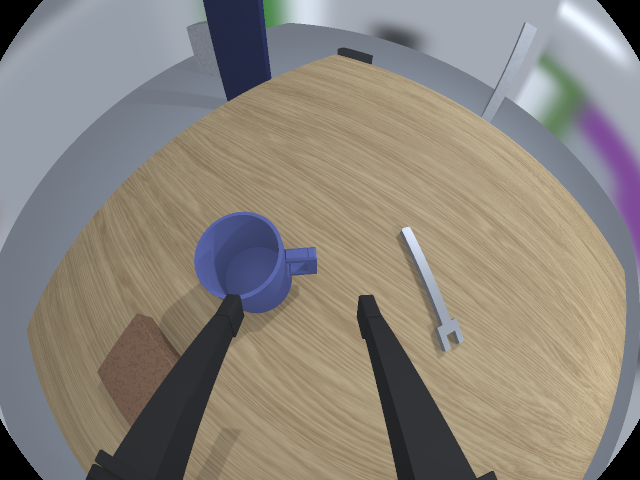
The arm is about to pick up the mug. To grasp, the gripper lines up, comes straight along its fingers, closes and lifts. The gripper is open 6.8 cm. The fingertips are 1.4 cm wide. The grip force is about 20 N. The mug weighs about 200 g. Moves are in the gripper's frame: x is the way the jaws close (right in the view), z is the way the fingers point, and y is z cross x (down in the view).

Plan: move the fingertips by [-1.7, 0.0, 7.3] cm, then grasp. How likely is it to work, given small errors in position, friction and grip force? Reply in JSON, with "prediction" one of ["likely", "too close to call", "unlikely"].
{"prediction": "likely"}

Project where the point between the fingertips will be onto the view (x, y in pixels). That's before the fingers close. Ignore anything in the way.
[284, 257]

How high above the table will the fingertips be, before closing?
6.4 cm
